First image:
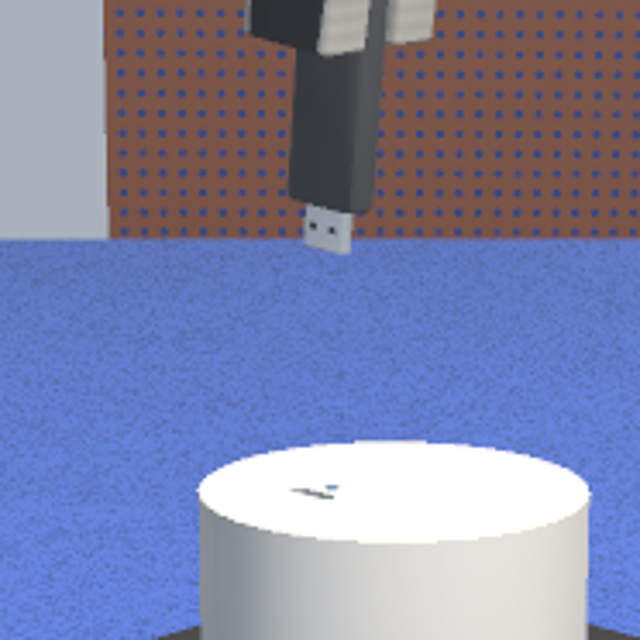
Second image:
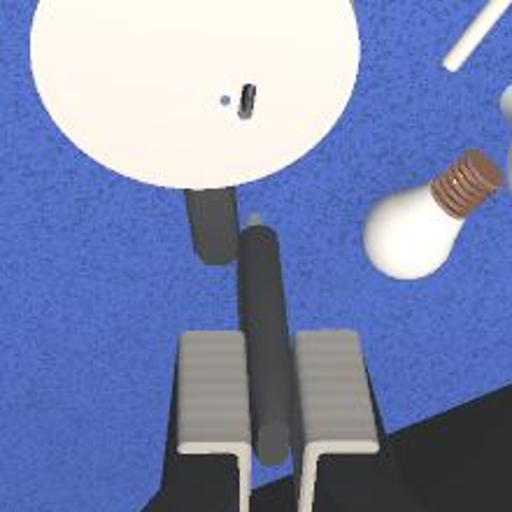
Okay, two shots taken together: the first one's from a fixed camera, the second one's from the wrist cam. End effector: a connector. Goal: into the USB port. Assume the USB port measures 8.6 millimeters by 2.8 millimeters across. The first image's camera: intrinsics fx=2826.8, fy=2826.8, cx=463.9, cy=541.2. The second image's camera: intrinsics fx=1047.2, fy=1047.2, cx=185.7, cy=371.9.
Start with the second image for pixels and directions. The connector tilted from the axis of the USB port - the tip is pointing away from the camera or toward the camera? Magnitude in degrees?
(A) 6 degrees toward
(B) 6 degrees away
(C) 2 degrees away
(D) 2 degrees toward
B
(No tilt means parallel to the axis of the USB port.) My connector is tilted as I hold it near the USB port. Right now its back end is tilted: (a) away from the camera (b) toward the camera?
b
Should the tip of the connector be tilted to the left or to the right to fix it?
The tip should be tilted to the right.
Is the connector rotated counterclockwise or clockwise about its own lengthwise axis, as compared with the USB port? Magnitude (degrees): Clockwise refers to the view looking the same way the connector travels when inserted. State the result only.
counterclockwise, 6 degrees
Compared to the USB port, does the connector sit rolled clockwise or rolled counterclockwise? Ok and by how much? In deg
counterclockwise, 6 degrees
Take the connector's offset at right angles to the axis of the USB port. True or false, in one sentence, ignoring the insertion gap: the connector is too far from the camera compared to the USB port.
False, it is not too far from the camera.
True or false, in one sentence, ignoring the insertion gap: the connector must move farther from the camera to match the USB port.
True, it must move farther from the camera.
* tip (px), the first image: (326, 248)
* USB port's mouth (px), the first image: (313, 493)
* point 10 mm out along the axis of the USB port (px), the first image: (312, 430)
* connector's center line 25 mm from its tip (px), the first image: (337, 84)
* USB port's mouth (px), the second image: (246, 101)
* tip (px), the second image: (254, 231)
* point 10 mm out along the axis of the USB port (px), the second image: (247, 135)
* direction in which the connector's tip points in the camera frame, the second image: [-0.01, -0.72, 0.70]
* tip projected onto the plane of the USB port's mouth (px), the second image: (249, 88)
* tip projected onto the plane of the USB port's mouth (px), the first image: (327, 497)
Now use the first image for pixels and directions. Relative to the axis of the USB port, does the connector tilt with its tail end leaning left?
no
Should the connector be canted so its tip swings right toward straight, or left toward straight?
Right
